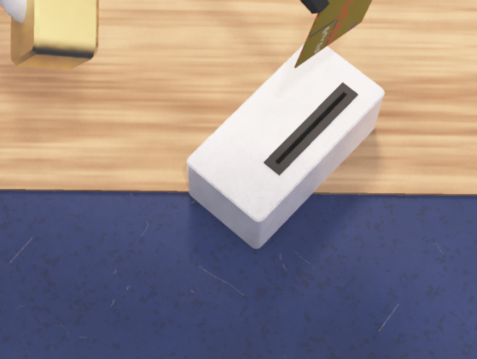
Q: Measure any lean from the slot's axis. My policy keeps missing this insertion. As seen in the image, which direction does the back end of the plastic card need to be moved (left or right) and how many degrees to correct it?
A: Left, 12.0 degrees
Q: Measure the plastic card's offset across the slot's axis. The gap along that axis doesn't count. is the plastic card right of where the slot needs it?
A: yes
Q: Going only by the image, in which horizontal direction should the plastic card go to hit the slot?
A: Leftward
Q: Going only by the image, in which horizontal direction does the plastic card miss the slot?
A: Rightward
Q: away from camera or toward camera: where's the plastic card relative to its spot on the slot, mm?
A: away from camera, 3 mm
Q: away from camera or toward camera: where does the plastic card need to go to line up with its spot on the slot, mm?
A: toward camera, 3 mm
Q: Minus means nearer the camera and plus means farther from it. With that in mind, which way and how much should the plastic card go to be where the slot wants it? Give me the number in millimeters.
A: -3 mm
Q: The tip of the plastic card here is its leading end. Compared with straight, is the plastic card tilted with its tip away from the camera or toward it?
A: It's tilted with its tip toward the camera.
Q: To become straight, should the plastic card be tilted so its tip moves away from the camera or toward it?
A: It should be tilted so its tip moves away from the camera.
